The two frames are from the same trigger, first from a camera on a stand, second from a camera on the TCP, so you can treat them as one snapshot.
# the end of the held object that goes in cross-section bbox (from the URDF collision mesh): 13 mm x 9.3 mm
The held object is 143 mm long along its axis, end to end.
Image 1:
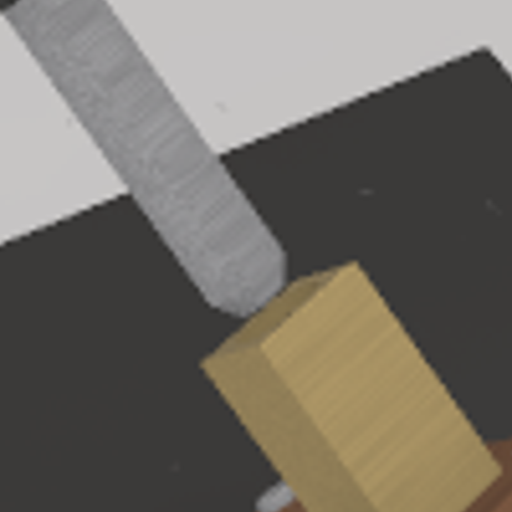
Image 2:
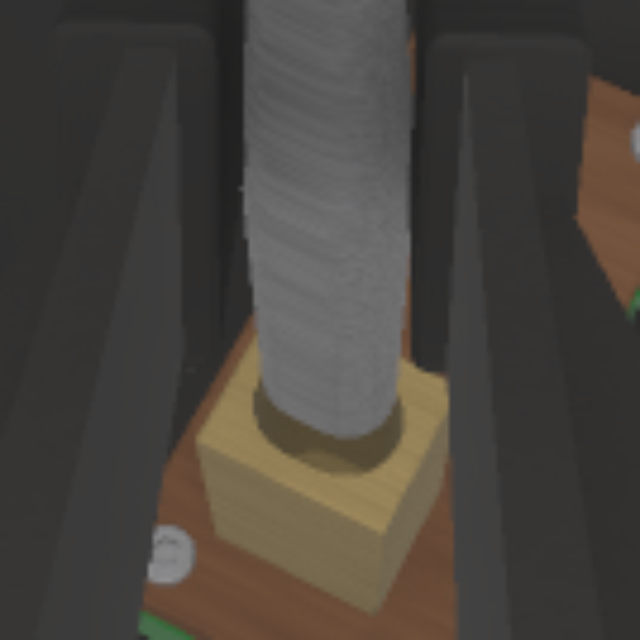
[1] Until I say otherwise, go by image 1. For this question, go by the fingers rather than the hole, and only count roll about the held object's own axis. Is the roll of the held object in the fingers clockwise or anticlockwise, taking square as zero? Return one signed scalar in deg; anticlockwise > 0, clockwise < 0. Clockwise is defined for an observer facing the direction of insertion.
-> -25.5
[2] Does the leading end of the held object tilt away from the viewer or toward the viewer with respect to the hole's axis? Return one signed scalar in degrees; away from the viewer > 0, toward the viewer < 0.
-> 0.1
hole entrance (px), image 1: (277, 312)
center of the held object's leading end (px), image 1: (262, 300)
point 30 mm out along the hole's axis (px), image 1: (152, 137)
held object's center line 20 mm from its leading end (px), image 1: (179, 183)
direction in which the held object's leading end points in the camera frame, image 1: [0.55, 0.80, 0.23]
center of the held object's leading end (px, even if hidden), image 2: (329, 394)
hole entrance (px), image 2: (328, 411)
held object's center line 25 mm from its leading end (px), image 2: (328, 299)
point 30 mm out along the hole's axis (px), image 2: (328, 297)
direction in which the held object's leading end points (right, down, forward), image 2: [-0.02, 0.39, 0.92]
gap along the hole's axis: 3 mm
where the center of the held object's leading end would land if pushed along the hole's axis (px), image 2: (329, 403)
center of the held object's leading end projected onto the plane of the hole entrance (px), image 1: (273, 314)
